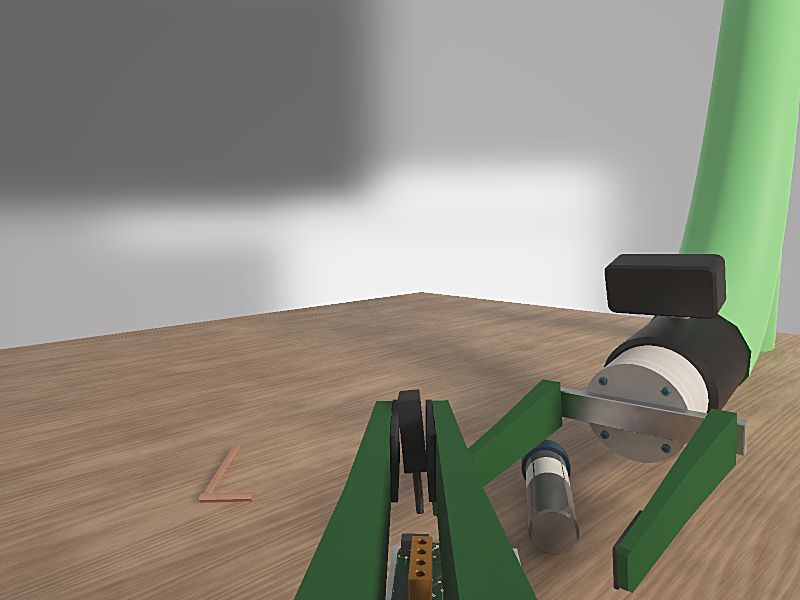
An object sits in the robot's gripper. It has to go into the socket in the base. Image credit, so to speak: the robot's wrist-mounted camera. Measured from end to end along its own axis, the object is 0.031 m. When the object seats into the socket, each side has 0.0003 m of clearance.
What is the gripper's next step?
Swing the object's rear end 5° right and 10° toward the camera, pivoting on its tip. Twist it 3° clockwise, as seen from its rear end. Move the object 5 mm toward the camera. Then push it straight in.
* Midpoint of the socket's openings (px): (420, 556)
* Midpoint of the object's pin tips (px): (420, 504)
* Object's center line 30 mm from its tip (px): (409, 396)
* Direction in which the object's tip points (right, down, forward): [0.10, 0.99, -0.03]
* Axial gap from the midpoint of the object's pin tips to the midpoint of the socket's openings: 13 mm
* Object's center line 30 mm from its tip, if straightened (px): (418, 399)
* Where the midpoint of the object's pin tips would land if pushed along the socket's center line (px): (420, 546)
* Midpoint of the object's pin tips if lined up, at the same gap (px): (420, 513)
